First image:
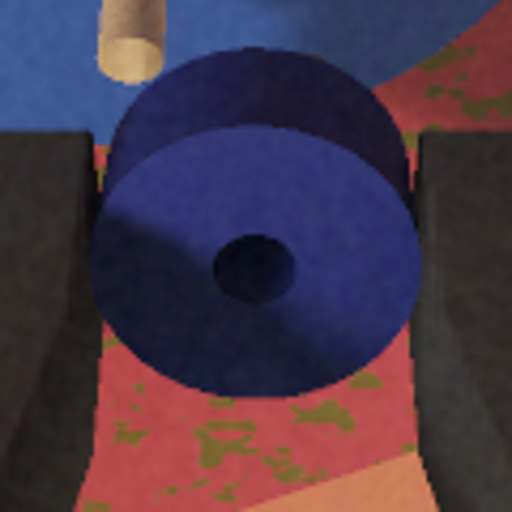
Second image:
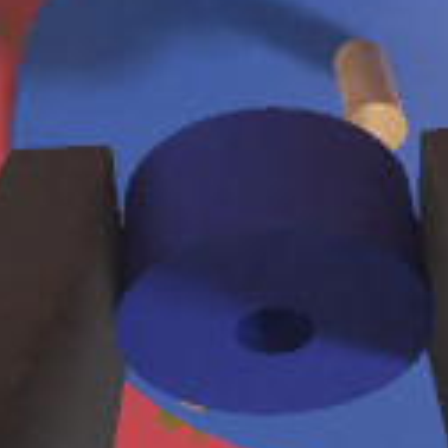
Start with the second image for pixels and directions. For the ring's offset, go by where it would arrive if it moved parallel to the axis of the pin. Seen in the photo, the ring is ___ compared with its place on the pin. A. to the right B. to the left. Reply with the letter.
B
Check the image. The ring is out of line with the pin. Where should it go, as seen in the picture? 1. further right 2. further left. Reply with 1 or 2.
1
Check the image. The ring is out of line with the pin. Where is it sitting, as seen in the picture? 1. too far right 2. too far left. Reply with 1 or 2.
2
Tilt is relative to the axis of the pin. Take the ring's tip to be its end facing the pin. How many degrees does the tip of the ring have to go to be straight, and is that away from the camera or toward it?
19°, away from the camera
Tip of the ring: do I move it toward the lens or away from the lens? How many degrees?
Away from the lens, 19°
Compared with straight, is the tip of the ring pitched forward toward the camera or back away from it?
The tip is pitched forward toward the camera.
